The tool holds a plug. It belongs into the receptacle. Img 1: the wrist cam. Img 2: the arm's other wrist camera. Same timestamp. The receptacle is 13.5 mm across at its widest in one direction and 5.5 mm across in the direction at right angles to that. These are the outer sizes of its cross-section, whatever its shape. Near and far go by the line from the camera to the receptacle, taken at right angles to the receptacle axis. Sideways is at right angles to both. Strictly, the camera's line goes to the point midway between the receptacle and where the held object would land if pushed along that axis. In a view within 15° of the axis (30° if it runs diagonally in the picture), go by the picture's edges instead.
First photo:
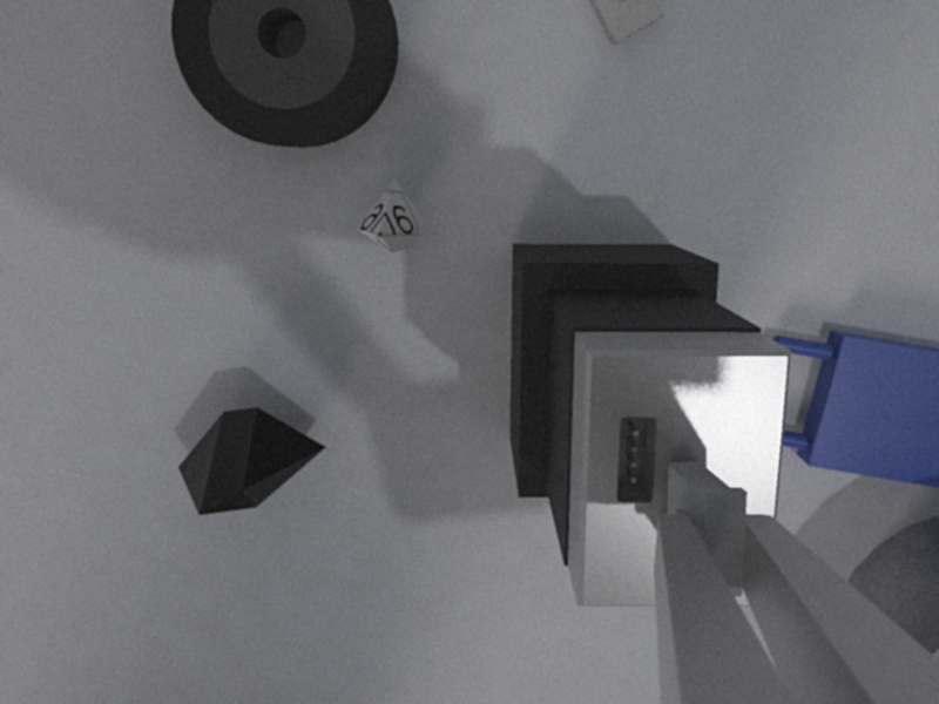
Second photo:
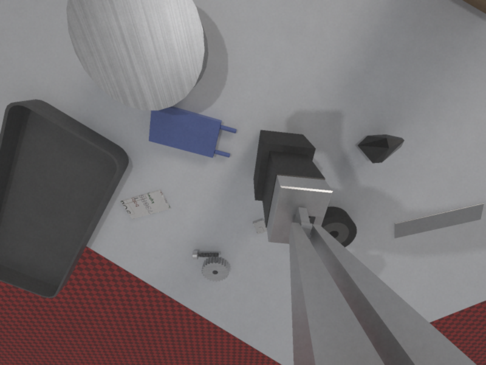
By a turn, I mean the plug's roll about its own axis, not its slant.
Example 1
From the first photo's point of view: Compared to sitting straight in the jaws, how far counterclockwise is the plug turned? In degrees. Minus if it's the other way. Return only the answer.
0
